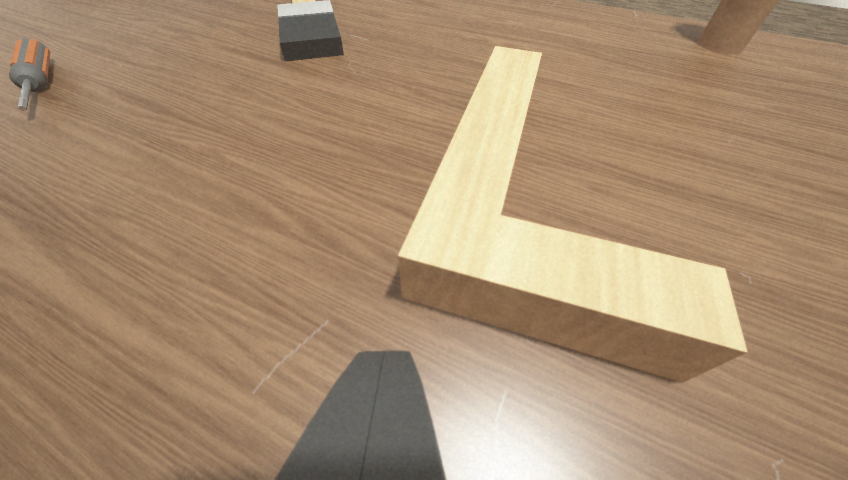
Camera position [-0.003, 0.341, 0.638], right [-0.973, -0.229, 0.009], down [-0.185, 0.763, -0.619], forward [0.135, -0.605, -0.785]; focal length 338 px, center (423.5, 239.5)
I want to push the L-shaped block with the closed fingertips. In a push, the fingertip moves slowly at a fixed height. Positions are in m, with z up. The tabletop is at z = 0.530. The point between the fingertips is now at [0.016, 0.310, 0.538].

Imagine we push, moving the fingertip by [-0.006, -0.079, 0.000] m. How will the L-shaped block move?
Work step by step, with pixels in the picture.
The push goes from [385, 356] to [453, 182].
In the picture, it goes mostly up.
The center of mass is at [510, 183]. Projected to the push's height, it's at [508, 191].
The push's line passes left of the center of mass.
Pushing up, left of the center of mass, turns it clockwise.
Answer: It slides, and turns clockwise by about 15° (seen from above).

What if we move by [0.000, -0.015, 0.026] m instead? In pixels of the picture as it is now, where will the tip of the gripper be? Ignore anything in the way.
[394, 265]
